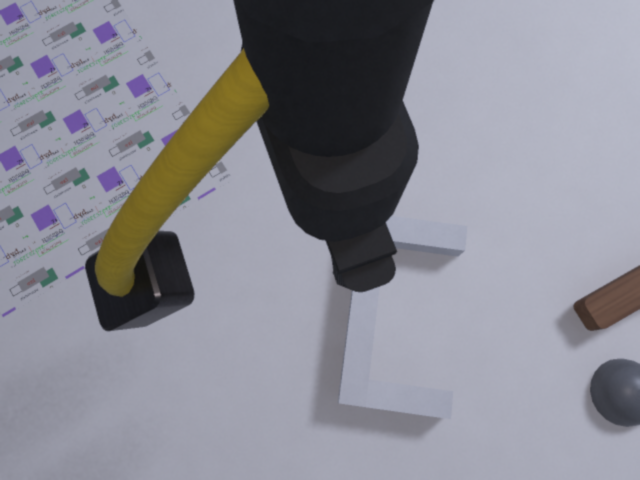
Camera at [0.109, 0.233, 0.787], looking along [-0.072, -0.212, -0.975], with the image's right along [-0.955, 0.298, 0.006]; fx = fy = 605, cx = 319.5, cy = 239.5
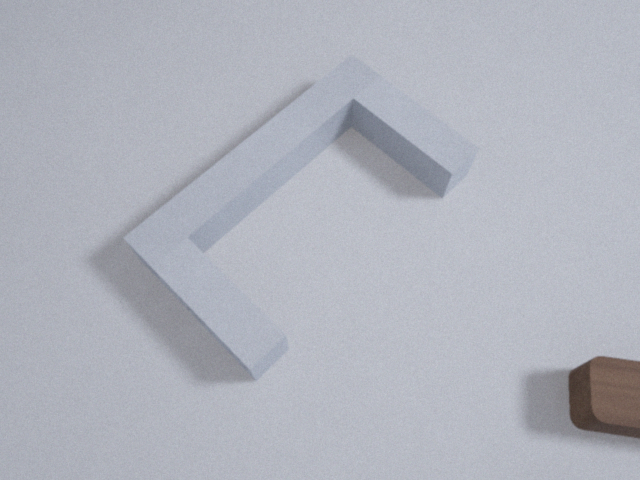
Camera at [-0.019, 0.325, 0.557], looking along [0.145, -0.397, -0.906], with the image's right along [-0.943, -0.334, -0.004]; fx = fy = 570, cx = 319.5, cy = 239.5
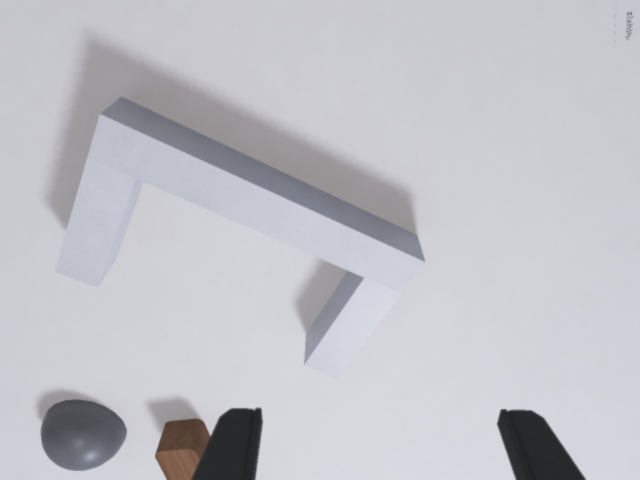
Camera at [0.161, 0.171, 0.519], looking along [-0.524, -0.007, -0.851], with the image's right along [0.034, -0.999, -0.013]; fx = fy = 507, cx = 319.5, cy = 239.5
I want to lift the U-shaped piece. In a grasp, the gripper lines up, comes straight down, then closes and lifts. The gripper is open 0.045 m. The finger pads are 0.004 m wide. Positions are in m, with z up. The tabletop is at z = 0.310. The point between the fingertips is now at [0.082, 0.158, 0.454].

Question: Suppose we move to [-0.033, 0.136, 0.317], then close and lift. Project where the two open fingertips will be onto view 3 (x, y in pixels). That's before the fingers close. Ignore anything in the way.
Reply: [335, 351] and [419, 351]

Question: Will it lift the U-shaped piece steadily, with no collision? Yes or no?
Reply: No

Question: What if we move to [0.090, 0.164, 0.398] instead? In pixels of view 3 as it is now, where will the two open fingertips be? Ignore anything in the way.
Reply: [261, 228] and [423, 228]

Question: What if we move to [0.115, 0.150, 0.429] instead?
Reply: [311, 201] and [536, 201]
